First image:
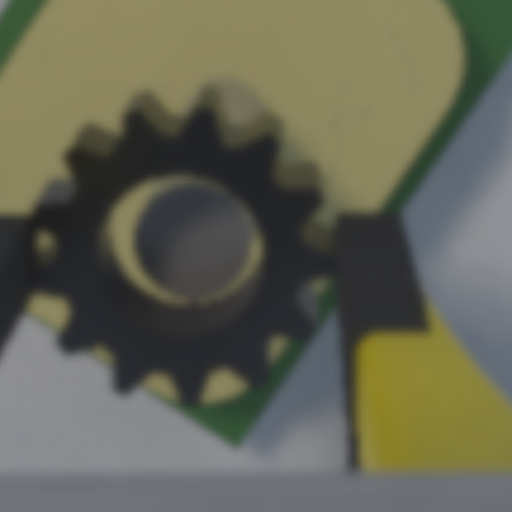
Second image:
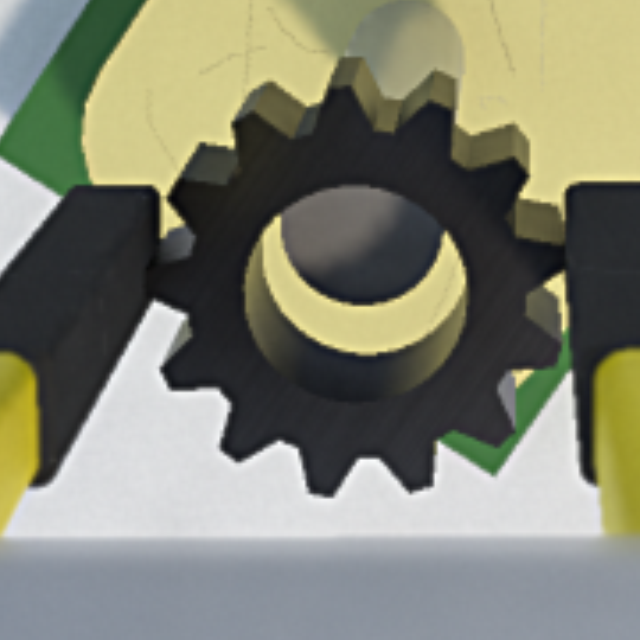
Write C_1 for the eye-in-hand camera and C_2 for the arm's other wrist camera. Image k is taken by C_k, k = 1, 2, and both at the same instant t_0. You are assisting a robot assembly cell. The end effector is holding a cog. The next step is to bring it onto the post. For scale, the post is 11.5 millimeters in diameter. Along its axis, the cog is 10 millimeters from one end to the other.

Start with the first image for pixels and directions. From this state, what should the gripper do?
Move the cog 1.5 mm further from the camera. Then guide it straight on.

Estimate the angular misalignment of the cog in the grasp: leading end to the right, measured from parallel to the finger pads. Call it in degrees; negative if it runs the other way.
0
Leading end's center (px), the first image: (187, 228)
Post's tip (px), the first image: (192, 241)
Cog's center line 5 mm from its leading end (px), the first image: (183, 243)
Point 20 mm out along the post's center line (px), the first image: (175, 309)
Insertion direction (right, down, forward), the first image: [0.02, -0.11, 0.99]
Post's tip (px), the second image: (362, 226)
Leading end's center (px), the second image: (366, 252)
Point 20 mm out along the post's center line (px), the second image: (337, 318)
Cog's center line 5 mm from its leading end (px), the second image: (360, 274)
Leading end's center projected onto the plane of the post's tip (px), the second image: (367, 248)
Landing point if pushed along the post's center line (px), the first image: (188, 225)
